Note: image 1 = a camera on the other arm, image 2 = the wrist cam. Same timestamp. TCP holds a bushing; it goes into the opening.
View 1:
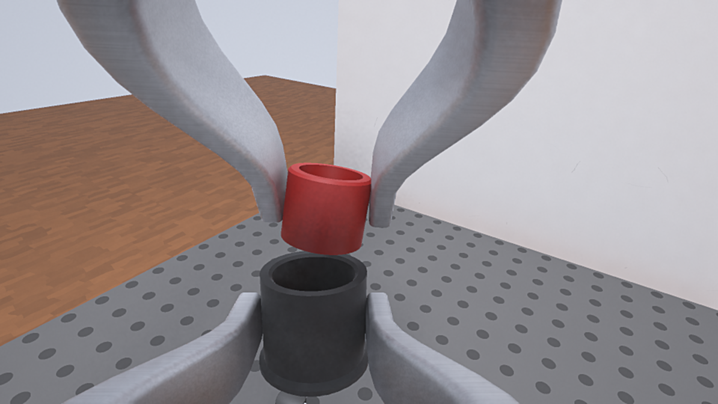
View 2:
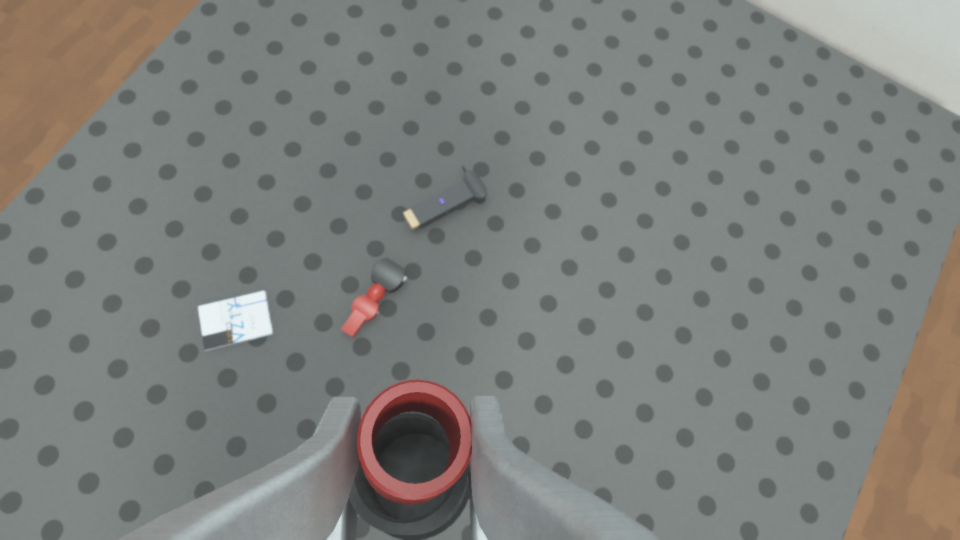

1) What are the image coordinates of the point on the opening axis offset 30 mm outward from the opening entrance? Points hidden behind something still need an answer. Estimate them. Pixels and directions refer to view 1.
(313, 173)
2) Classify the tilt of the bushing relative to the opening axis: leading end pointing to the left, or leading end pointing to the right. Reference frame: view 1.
left
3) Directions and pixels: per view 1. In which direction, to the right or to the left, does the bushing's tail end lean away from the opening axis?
right
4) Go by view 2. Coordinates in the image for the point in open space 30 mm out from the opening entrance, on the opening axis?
(392, 448)
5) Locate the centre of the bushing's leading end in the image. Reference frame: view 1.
(321, 238)
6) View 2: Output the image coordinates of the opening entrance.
(406, 465)
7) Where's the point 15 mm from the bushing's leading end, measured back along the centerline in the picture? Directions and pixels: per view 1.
(328, 190)
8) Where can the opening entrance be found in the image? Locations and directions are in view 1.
(314, 270)
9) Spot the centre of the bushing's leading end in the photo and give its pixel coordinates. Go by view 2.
(411, 450)
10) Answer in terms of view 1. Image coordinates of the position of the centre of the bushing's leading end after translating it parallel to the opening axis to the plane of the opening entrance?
(321, 266)
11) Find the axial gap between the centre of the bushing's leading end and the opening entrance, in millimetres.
9.5
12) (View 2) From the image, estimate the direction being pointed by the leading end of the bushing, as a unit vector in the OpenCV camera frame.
[-0.17, 0.43, 0.89]
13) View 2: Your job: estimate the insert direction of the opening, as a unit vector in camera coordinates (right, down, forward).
[-0.03, 0.44, 0.90]
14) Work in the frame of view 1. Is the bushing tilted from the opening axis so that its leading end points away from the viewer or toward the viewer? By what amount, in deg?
1 degree away
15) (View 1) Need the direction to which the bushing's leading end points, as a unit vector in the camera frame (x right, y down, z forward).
[-0.16, 0.95, 0.28]
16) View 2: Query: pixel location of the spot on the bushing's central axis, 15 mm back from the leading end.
(415, 440)
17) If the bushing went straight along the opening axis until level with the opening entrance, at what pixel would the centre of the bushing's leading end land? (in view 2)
(415, 455)
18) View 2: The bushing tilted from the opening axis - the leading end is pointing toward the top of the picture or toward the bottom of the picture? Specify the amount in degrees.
0 degrees
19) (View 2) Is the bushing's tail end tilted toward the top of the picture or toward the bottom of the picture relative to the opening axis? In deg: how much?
0 degrees
